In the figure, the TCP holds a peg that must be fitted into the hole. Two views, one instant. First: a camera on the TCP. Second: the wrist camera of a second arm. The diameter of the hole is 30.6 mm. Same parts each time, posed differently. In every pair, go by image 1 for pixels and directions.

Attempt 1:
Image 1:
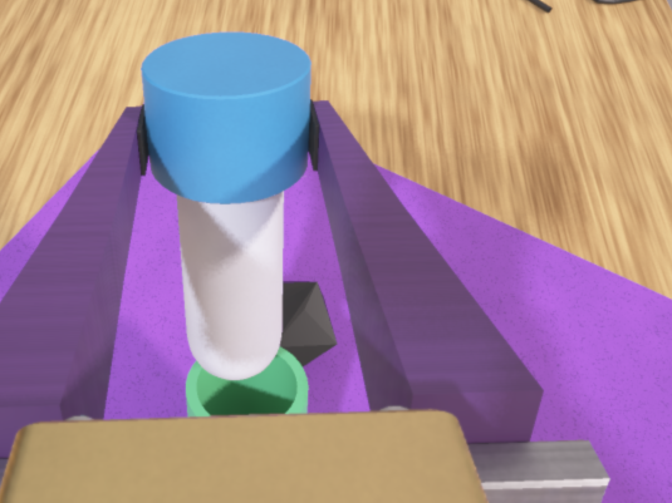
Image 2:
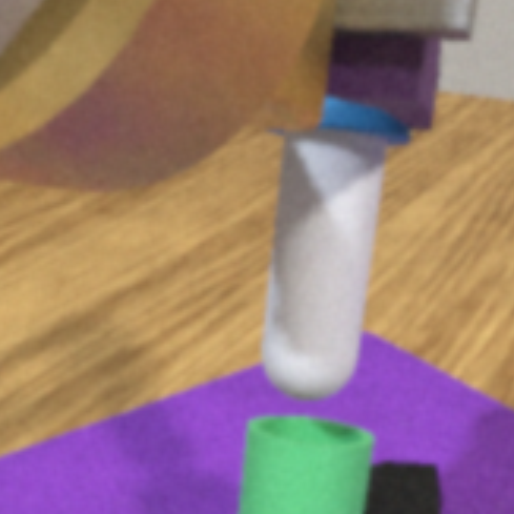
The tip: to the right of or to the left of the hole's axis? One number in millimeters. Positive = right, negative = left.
-3.3
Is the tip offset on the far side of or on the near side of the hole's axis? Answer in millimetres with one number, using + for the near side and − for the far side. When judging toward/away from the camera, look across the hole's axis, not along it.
-0.3
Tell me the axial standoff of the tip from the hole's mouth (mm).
8.8 mm

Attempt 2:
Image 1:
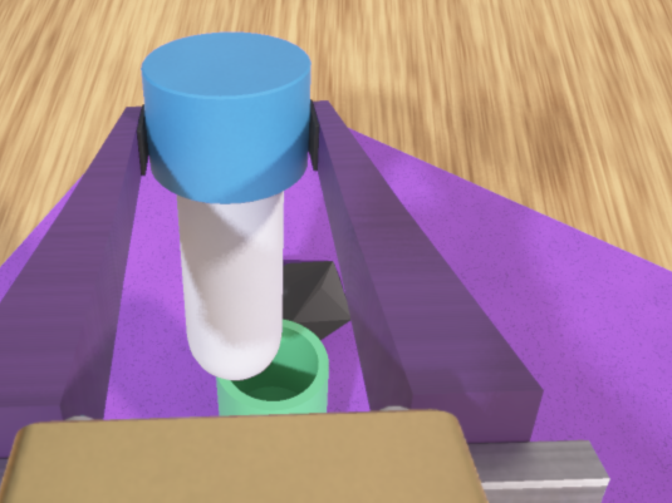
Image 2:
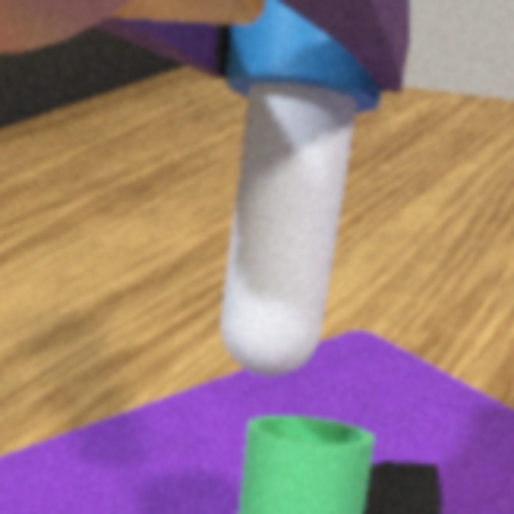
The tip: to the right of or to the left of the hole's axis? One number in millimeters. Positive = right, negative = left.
-11.4
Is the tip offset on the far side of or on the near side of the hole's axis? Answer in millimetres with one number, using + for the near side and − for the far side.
14.0
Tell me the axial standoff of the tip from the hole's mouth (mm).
16.4 mm

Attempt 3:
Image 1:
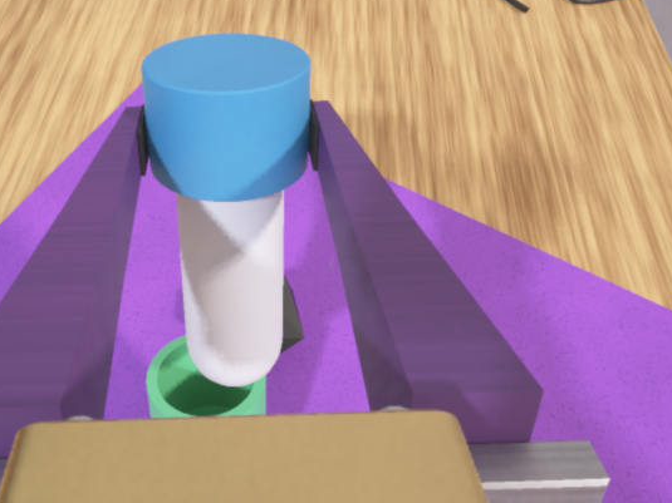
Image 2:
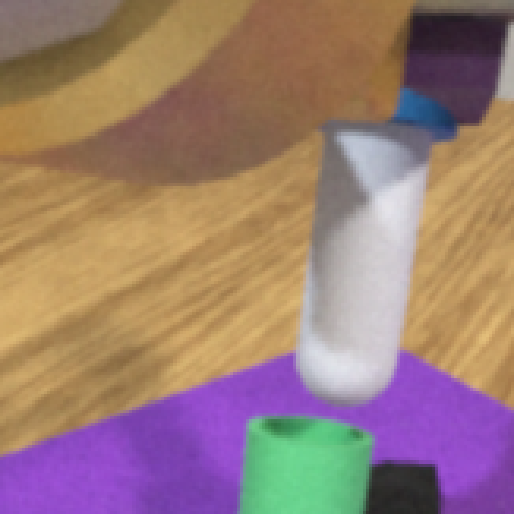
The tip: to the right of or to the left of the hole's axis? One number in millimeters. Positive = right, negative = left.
8.9
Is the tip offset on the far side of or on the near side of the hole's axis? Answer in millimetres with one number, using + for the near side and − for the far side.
8.0
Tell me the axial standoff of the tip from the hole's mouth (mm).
10.3 mm
